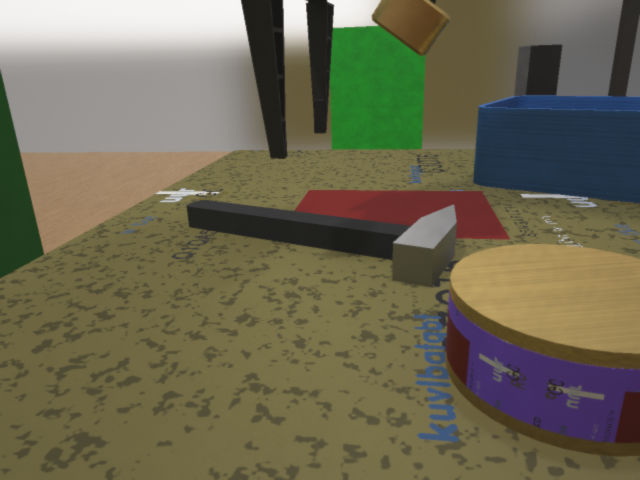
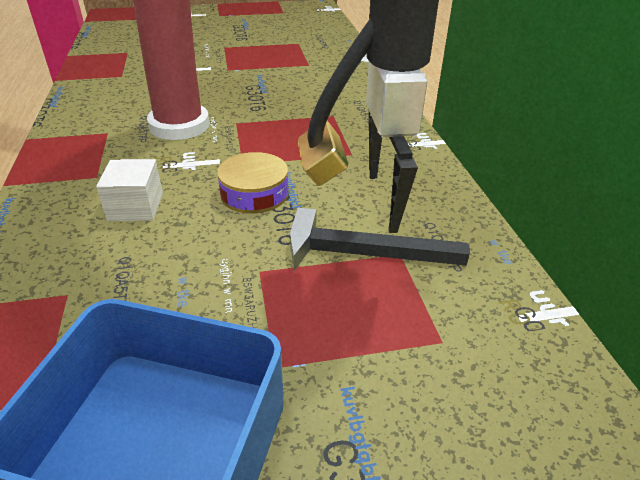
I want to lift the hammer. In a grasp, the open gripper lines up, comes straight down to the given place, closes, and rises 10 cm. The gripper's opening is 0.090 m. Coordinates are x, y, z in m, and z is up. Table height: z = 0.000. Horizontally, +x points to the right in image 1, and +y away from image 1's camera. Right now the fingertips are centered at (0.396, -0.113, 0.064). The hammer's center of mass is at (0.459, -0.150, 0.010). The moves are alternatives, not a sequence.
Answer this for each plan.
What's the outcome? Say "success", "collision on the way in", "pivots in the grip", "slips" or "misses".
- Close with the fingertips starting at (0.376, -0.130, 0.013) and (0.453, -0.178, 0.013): collision on the way in
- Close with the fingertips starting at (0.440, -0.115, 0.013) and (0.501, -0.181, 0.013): success
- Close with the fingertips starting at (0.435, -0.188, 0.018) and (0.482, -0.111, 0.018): slips
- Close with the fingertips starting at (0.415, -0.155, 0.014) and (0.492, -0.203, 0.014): success
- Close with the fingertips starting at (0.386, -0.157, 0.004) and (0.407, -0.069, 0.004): pivots in the grip
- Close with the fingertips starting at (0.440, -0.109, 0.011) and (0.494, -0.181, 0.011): success
